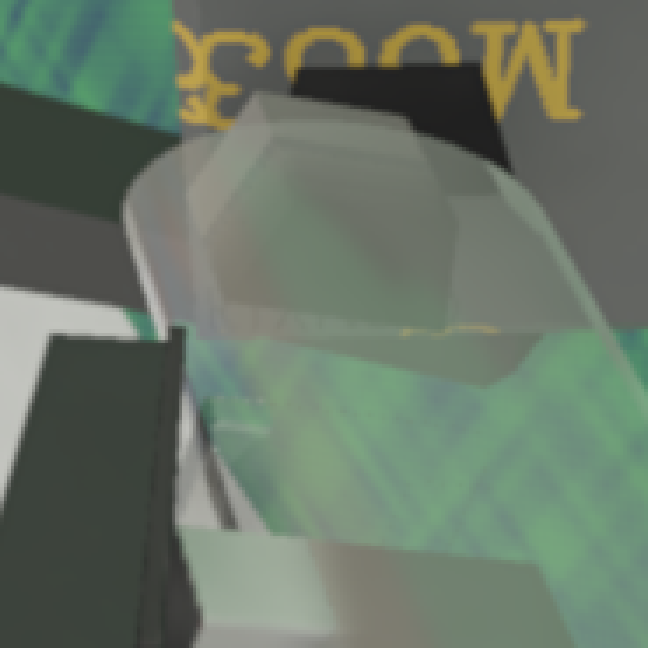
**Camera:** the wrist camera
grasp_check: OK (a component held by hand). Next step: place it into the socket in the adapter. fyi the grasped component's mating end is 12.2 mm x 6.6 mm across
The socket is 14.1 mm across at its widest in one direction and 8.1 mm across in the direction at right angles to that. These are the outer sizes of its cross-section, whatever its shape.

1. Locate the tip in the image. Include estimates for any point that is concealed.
(309, 154)
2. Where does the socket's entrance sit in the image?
(389, 132)
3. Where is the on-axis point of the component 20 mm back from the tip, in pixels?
(407, 377)
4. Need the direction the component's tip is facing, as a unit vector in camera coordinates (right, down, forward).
[-0.20, -0.63, 0.75]
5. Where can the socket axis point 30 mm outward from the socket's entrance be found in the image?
(399, 467)
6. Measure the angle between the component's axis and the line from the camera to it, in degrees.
34
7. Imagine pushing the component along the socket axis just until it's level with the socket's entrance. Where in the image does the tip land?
(309, 139)
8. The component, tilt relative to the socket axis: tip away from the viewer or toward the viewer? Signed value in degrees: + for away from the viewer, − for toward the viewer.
-3
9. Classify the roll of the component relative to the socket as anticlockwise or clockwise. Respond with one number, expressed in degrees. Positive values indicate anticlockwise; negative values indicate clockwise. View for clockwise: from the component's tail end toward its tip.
-20
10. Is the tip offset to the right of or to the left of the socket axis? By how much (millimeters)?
4 mm left
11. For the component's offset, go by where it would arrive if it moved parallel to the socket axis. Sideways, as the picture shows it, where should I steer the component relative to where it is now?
Further right
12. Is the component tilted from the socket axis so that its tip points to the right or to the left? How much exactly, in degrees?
14 degrees left
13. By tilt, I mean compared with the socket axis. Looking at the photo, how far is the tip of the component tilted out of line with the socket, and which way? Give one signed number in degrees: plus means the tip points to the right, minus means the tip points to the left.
-14°
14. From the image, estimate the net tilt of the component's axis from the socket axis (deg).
14
